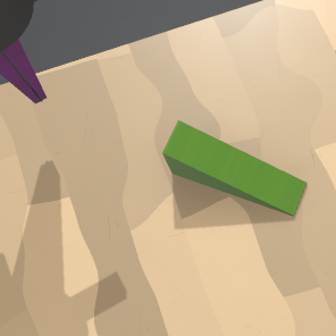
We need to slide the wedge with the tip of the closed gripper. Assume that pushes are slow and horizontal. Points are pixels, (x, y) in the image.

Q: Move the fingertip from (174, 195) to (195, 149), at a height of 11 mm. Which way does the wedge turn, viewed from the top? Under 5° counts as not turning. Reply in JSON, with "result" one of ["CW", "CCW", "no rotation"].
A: {"result": "CW"}
